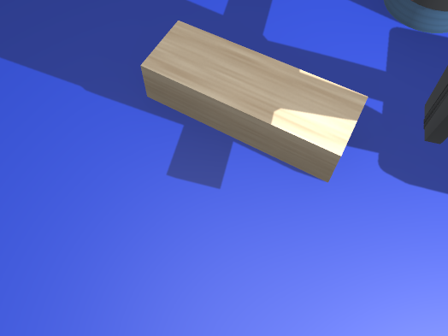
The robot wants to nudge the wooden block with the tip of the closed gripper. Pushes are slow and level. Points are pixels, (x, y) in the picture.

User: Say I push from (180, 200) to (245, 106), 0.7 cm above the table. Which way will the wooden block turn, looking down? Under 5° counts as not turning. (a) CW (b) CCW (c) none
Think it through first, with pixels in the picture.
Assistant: In the picture, it goes mostly up.
The center of mass is at (248, 96). Projected to the push's height, it's at (248, 101).
The push's line passes through the center of mass.
Pushing up, through the center of mass, slides it with almost no turn.
Answer: c
